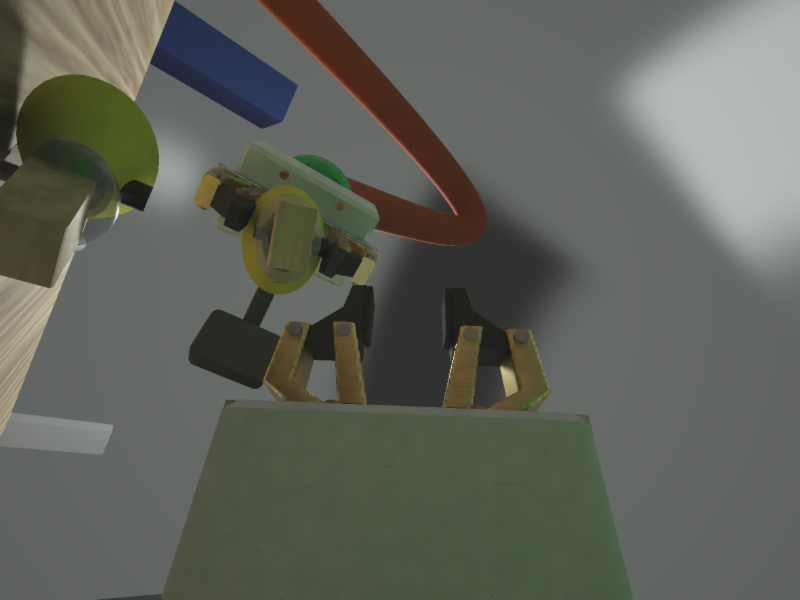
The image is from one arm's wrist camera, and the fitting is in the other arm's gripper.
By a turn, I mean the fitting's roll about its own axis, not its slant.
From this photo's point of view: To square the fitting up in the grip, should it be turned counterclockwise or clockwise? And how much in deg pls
16° clockwise
